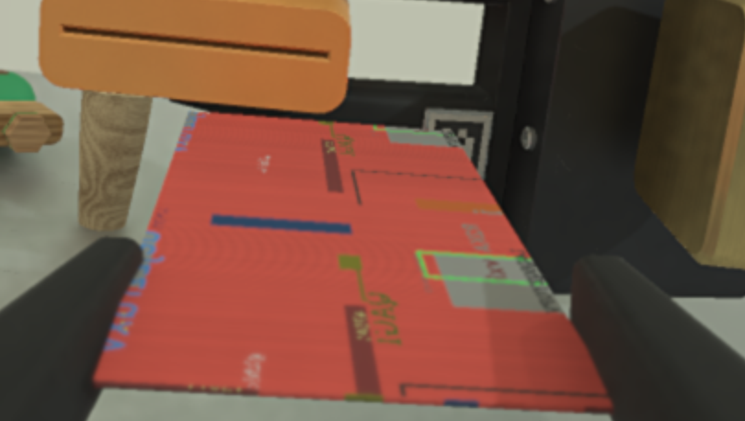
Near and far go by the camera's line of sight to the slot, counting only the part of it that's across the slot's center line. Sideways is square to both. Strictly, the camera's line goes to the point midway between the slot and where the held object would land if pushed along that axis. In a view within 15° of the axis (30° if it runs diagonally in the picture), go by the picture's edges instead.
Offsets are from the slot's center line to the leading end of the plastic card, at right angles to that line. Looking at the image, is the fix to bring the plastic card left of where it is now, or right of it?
The fix is to bring it left.
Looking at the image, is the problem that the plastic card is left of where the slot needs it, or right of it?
It's right of it.
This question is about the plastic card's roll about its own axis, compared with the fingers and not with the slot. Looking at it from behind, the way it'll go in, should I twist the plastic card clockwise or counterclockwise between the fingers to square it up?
counterclockwise
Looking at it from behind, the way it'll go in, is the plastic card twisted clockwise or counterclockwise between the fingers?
clockwise
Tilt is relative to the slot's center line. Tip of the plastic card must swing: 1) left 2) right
2
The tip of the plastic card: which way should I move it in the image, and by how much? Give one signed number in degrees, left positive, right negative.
-4°
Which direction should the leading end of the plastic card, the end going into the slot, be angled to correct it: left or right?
right
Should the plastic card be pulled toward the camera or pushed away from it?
pulled
